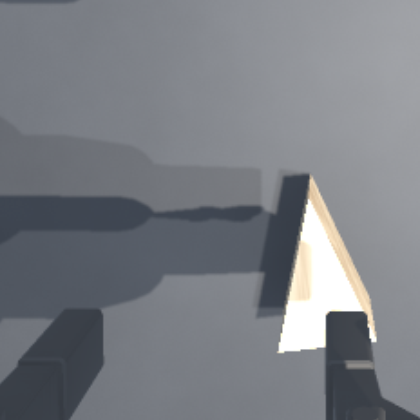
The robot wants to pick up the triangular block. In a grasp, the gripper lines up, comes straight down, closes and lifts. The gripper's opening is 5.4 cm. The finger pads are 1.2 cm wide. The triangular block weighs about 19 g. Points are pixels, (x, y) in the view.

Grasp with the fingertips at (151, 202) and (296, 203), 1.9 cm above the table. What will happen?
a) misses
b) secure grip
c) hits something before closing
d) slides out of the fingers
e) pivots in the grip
c
